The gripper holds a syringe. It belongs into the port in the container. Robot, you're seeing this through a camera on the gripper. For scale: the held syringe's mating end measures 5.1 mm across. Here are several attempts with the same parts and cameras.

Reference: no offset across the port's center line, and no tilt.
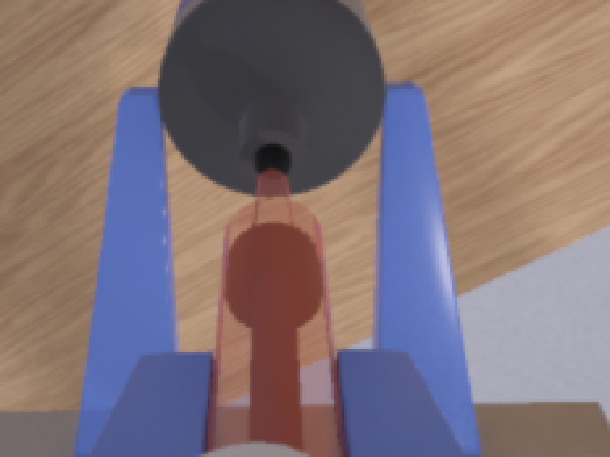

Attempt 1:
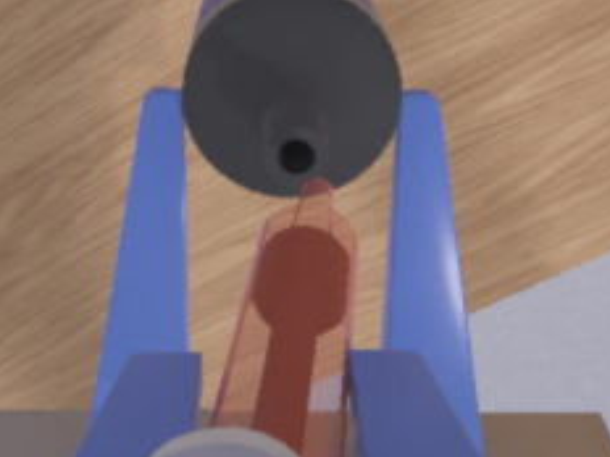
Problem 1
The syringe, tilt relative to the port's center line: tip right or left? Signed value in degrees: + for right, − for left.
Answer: 7
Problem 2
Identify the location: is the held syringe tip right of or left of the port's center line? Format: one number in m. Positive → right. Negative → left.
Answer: 0.0025
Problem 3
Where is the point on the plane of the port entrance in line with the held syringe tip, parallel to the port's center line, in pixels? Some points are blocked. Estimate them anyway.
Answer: (313, 157)

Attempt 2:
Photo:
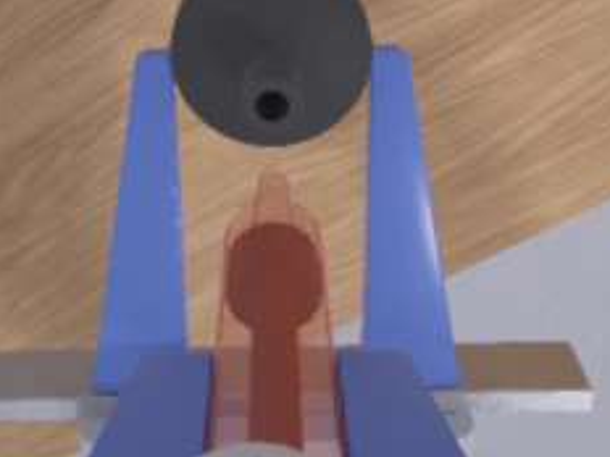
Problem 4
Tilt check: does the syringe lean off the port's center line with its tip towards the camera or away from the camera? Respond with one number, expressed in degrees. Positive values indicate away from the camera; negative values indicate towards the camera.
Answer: 0
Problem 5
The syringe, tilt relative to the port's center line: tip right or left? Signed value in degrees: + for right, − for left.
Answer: 0
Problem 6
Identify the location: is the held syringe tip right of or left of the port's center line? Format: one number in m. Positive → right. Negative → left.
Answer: 0.0000
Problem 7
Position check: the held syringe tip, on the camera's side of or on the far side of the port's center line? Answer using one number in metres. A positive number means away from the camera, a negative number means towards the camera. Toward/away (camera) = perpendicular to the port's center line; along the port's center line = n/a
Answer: 0.0000
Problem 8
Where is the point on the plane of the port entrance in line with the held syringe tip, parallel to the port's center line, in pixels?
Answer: (271, 106)

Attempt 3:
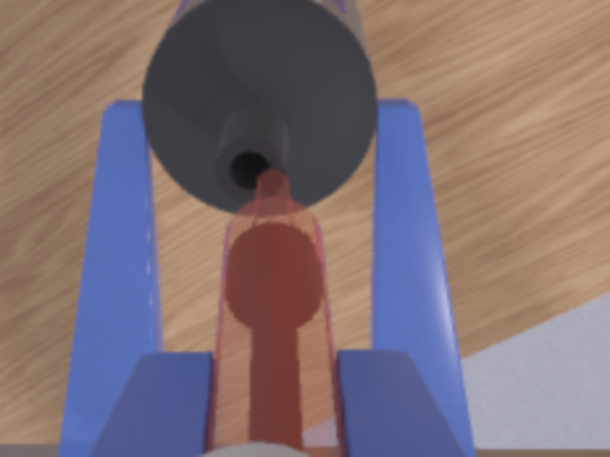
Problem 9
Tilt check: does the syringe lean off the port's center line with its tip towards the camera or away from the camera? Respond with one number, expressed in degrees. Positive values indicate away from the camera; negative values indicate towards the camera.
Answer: -3
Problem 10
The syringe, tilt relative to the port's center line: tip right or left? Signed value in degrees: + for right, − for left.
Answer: -3
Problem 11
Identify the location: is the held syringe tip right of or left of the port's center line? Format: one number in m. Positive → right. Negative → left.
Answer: 0.0032
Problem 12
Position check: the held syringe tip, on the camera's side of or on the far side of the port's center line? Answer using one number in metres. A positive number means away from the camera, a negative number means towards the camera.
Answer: 0.0013
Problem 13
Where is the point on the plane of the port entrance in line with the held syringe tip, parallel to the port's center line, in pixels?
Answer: (272, 182)

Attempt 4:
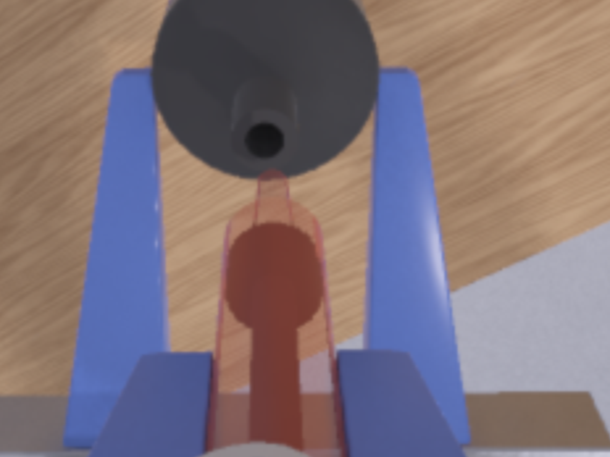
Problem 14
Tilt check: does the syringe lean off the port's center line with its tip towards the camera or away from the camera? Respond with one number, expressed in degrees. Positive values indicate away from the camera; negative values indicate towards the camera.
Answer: 0
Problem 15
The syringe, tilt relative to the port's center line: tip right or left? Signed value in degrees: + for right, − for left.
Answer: 0
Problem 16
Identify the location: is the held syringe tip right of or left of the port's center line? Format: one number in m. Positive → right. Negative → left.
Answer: 0.0011
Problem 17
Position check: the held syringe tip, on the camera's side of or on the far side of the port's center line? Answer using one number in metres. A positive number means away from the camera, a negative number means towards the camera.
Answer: 0.0030
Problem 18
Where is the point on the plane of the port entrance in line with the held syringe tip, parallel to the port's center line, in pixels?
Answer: (272, 160)

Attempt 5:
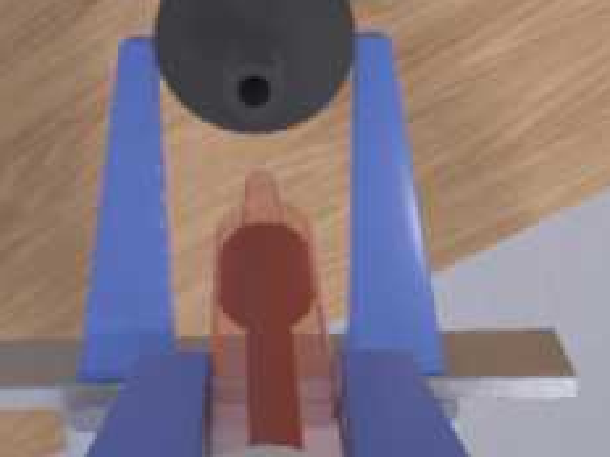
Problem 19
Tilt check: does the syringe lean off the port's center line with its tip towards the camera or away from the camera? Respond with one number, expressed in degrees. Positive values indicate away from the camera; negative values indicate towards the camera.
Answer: 0
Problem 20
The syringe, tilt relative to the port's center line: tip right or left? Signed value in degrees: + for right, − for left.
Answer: -2
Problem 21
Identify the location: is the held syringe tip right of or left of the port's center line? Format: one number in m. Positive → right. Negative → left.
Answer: 0.0010
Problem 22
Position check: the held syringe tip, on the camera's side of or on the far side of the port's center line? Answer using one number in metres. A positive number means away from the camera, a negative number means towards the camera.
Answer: 0.0018
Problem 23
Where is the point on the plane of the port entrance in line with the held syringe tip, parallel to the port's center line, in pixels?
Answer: (260, 102)

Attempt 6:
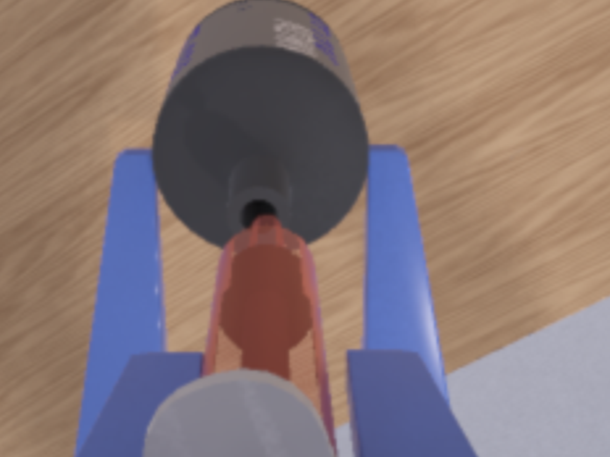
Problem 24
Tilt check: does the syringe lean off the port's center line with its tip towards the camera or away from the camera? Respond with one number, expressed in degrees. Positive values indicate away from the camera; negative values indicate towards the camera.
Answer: 6
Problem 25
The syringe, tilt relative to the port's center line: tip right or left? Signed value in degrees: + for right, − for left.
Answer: 0
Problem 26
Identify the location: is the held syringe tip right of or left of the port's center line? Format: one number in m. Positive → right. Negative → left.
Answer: 0.0011
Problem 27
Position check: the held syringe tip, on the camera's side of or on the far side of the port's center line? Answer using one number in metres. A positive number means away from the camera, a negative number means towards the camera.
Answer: -0.0030
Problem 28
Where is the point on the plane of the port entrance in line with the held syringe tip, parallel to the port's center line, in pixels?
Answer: (267, 198)

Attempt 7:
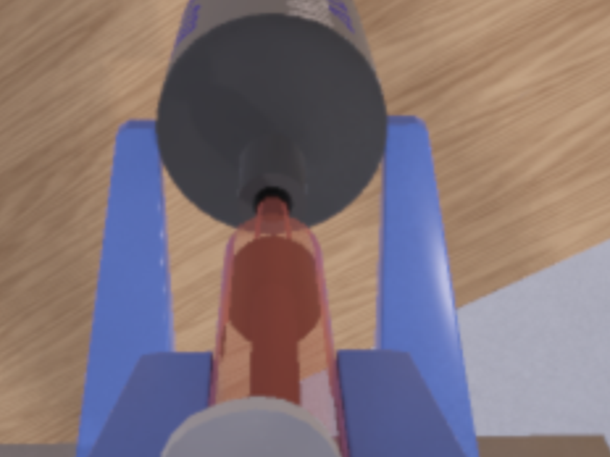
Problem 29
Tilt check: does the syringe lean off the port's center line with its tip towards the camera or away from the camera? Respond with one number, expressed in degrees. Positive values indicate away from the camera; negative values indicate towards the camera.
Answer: 6
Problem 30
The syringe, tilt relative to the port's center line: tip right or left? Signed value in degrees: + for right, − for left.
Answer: 0
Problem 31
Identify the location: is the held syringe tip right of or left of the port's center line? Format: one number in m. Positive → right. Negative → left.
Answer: 0.0000
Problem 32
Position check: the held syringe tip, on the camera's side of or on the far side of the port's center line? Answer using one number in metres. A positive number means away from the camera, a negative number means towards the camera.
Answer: 0.0000
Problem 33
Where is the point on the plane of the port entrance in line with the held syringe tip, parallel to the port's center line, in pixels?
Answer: (272, 204)
